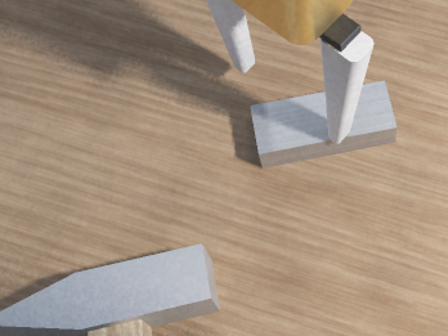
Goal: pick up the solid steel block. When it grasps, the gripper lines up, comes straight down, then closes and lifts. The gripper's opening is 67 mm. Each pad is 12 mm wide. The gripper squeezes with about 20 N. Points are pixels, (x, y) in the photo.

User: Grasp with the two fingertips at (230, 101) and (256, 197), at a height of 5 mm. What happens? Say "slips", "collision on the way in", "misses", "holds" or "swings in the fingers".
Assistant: misses
